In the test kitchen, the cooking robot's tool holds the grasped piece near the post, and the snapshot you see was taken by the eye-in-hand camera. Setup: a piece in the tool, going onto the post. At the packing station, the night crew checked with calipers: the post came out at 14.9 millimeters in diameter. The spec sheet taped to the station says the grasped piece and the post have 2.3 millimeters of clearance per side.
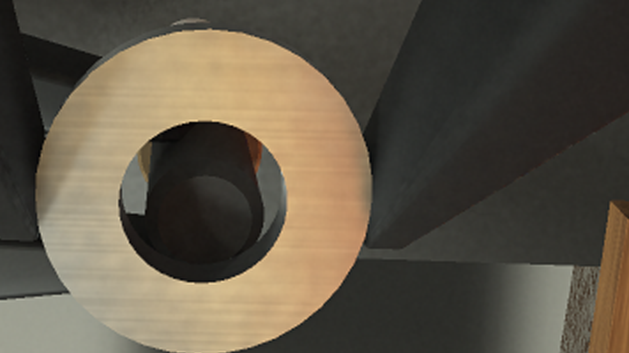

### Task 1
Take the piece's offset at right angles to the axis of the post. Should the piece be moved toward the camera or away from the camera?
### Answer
away from the camera
